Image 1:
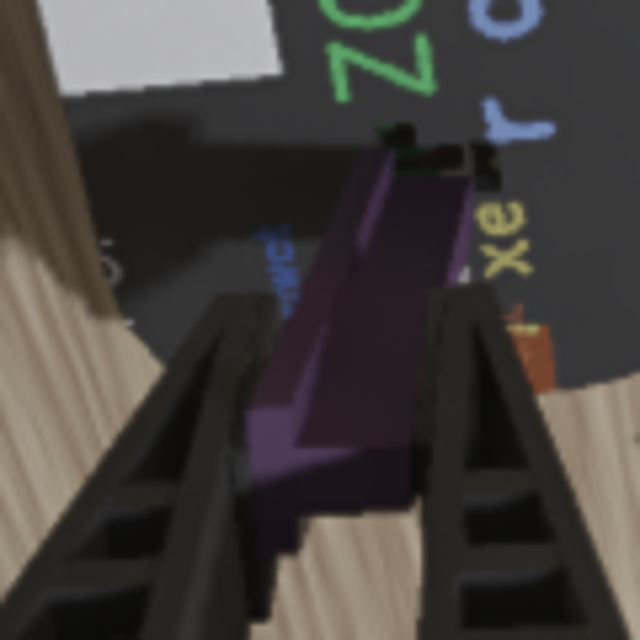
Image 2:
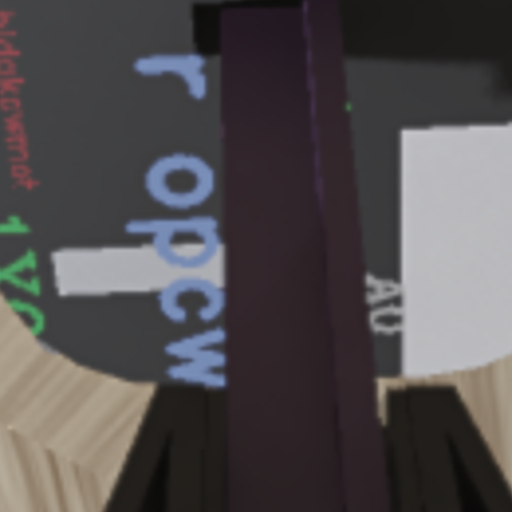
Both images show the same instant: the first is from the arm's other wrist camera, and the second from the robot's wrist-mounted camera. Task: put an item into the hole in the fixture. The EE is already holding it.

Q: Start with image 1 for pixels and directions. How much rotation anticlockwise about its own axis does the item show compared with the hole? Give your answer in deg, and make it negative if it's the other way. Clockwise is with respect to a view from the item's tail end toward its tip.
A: -4
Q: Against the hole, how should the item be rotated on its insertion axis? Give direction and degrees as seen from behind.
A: Anticlockwise 4°
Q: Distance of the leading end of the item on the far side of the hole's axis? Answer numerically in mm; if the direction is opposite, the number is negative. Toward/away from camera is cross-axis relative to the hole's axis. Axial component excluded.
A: +2
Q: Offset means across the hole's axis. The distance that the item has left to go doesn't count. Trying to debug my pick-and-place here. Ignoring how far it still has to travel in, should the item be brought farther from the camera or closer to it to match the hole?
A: Closer
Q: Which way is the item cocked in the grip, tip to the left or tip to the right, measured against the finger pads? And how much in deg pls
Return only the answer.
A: Right, 1 degree
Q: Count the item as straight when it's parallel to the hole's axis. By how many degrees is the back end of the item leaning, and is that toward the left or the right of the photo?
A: 3°, toward the left.
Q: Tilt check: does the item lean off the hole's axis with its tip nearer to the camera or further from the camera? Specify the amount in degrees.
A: Further, 16 degrees
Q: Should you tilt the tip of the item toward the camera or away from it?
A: toward
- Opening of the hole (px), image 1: [440, 170]
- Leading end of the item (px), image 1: [418, 200]
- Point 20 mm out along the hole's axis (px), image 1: [429, 293]
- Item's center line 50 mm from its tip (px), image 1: [353, 412]
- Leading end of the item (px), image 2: [277, 27]
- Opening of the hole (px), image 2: [253, 26]
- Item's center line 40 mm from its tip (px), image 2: [298, 422]
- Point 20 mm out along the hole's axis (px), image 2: [256, 144]
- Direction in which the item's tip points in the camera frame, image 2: [-0.02, -0.67, 0.74]
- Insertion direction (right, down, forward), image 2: [0.00, -0.44, 0.90]
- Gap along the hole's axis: 3 mm
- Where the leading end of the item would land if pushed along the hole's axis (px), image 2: [276, 12]
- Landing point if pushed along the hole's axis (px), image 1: [420, 184]
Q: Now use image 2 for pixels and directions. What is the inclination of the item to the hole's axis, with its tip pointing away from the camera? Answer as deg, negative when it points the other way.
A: -16
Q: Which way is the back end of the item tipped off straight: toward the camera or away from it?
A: The back end is tipped away from the camera.
